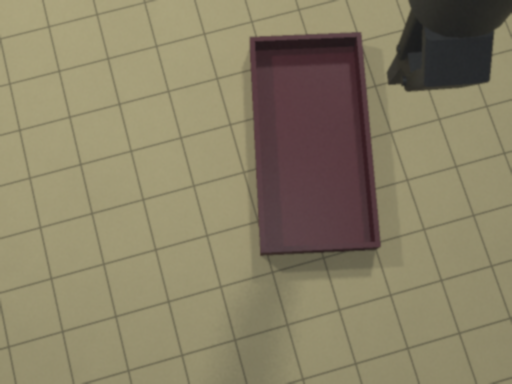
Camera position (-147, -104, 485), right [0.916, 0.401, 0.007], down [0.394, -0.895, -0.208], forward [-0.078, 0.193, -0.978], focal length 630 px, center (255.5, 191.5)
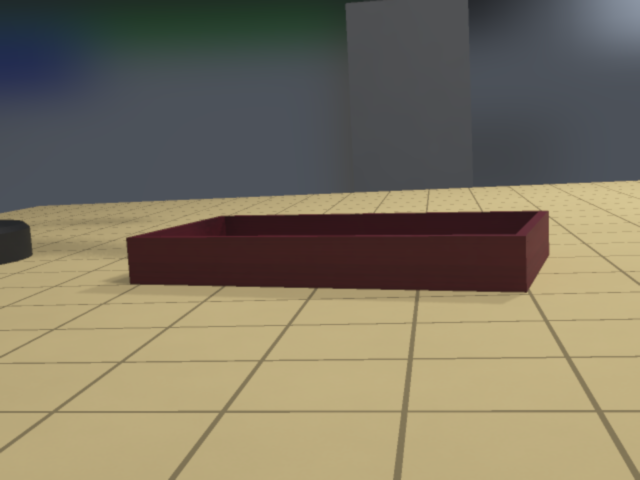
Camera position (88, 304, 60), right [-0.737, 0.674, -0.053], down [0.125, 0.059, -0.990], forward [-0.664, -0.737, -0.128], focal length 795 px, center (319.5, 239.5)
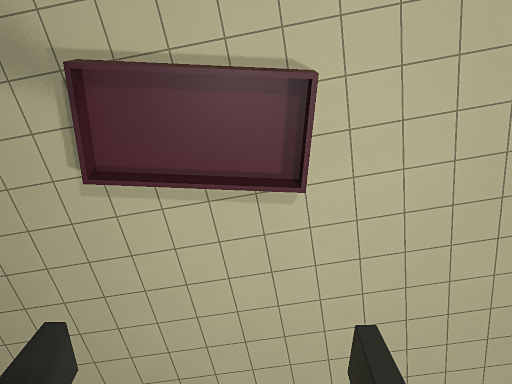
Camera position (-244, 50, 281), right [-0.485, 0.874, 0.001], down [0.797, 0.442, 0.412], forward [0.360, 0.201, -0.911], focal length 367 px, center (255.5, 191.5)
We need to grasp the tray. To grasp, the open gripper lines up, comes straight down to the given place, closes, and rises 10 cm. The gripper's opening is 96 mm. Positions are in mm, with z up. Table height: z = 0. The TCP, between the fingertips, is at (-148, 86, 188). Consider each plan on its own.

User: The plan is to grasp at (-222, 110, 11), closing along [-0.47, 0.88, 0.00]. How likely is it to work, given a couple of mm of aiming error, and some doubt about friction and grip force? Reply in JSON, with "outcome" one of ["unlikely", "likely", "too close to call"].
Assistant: {"outcome": "likely"}

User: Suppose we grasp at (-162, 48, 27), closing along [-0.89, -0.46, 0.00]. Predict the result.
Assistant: The fingers miss it, and close on air.

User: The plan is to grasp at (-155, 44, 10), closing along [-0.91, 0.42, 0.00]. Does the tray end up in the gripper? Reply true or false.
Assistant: false

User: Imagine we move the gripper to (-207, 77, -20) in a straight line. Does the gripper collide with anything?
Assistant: Yes.

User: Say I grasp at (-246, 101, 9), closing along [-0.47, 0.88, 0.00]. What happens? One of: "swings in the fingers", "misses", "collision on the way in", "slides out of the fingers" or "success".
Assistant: collision on the way in

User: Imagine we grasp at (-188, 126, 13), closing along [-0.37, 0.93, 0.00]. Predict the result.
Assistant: It's held firmly, and lifts cleanly.

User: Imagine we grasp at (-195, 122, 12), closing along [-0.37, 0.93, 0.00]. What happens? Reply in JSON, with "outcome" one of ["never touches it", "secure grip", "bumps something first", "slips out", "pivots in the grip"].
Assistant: {"outcome": "secure grip"}

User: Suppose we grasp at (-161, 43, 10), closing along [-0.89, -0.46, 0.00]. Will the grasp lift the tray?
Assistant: Yes.

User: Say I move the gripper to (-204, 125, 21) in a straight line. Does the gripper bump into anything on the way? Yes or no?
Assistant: No

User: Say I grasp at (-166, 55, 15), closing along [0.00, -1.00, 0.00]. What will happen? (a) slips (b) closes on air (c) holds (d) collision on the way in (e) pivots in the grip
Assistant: b
